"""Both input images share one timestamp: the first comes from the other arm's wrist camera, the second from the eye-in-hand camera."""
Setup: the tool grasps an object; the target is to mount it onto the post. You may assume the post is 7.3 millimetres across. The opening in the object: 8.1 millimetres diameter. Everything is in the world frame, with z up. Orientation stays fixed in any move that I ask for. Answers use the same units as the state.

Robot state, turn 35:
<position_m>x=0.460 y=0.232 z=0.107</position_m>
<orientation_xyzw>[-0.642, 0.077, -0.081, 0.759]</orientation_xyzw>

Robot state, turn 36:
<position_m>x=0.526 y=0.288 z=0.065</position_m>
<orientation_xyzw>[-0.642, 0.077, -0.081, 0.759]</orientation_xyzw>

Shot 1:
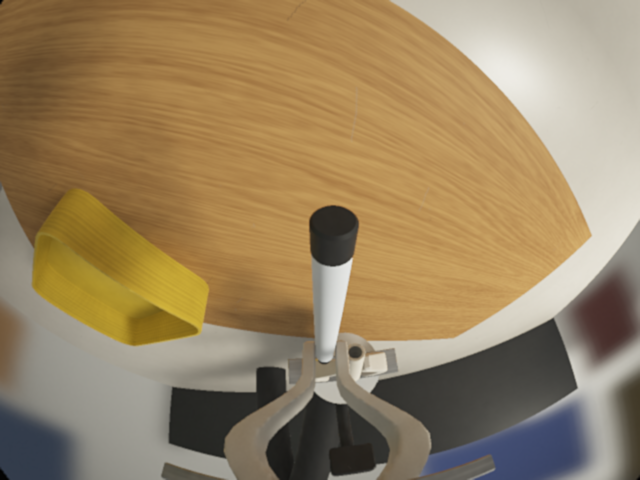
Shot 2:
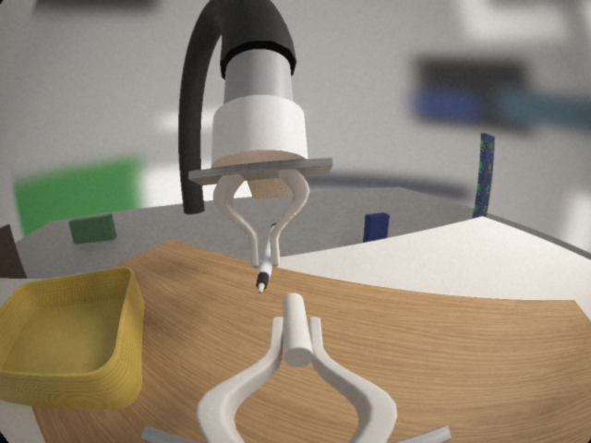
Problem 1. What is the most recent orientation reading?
[-0.642, 0.077, -0.081, 0.759]

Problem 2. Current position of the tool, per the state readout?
x=0.526 y=0.288 z=0.065

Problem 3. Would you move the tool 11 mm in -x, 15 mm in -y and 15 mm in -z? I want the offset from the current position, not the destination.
x=-0.011 y=-0.015 z=-0.015
